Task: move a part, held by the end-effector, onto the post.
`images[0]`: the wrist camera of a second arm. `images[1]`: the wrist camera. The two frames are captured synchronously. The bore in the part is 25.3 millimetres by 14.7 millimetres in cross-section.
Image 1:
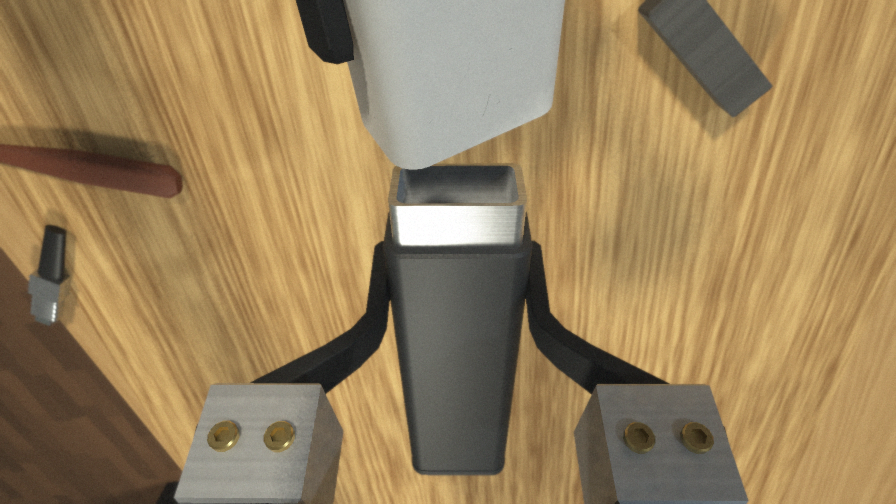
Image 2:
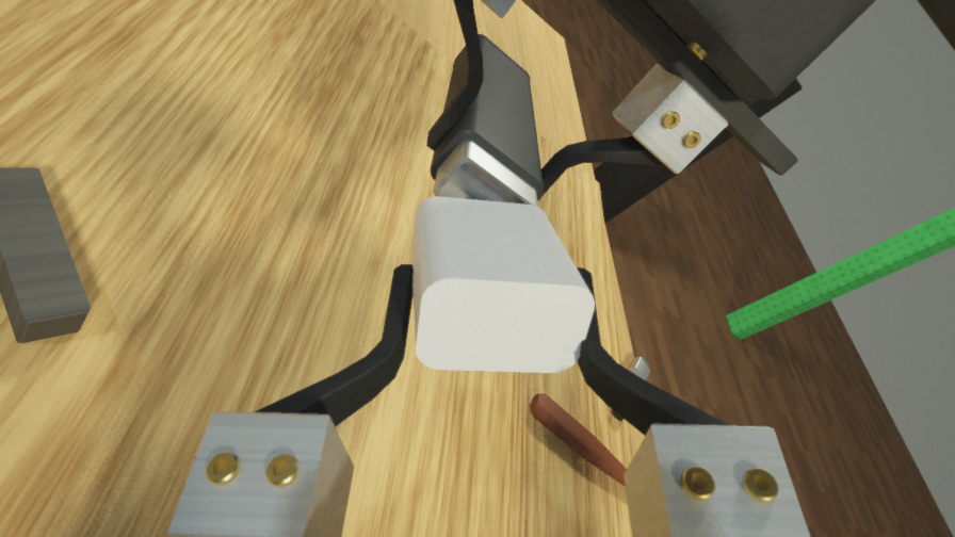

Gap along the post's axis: 1.28 cm
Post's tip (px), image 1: (457, 183)
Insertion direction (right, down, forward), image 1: [0.02, 0.74, 0.68]
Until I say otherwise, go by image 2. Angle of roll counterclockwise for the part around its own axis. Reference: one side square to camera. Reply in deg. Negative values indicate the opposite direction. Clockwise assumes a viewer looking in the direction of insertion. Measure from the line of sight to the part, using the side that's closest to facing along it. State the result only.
-23.0
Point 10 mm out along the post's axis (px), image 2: (485, 225)
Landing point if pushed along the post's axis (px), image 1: (457, 176)
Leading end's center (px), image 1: (457, 110)
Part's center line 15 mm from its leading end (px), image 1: (451, 21)
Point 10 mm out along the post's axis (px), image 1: (457, 132)
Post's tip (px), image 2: (486, 202)
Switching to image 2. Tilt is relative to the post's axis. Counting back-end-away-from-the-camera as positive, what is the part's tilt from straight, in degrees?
-7.6 degrees
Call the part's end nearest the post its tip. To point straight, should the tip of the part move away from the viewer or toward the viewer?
toward
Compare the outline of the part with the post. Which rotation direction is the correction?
Clockwise
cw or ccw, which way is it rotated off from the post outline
ccw
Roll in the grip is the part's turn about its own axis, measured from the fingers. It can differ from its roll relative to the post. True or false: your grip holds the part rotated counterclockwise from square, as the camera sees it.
False
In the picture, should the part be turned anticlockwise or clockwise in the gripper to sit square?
anticlockwise
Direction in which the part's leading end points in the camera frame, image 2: [-0.13, -0.50, 0.86]
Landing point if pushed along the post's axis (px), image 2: (480, 208)
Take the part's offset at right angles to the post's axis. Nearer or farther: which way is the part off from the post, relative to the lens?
Farther
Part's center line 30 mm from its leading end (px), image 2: (501, 317)
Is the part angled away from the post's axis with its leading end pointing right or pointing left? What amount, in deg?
Left, 9.1°
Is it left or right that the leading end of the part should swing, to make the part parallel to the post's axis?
Right
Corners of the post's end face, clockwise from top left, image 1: (393, 163), (521, 162), (528, 205), (386, 206)
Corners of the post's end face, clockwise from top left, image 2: (463, 153), (542, 211), (506, 246), (429, 192)
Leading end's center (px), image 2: (478, 238)
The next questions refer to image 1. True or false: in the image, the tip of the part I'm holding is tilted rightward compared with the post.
True
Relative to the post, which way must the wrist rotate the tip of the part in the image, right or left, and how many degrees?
Left, 2.8 degrees
